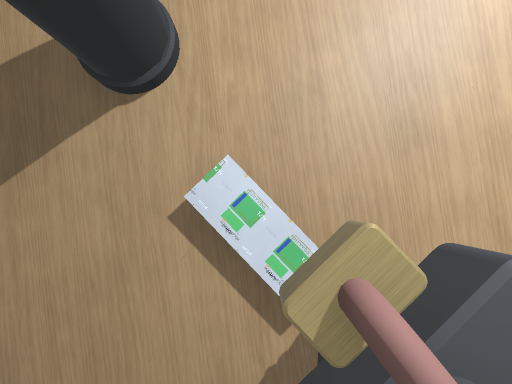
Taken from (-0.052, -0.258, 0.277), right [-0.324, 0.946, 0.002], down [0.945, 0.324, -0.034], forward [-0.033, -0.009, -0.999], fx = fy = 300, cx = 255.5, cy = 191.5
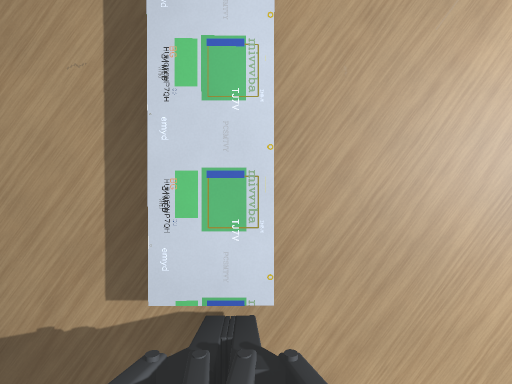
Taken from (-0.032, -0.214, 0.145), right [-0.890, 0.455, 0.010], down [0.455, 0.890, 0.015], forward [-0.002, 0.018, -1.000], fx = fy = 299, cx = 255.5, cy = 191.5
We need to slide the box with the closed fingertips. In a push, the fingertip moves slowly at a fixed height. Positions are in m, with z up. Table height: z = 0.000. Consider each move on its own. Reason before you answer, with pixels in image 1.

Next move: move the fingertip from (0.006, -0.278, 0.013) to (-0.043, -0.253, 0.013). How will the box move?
Center of mass: (263, 234)
Path: (213, 257) to (258, 214)
Looking along the push, its line passes 0.017 m left of the center of mass.
Pushing on the left turns it clockwise.
Answer: It slides, and turns clockwise by about 25° (seen from above).

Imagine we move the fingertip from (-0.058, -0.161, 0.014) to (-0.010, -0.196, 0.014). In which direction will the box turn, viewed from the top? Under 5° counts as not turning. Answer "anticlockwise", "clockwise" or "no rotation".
Center of mass: (263, 234)
Path: (363, 231) to (308, 271)
Looking along the push, its line passes 0.048 m left of the center of mass.
Pushing on the left turns it clockwise.
Answer: clockwise
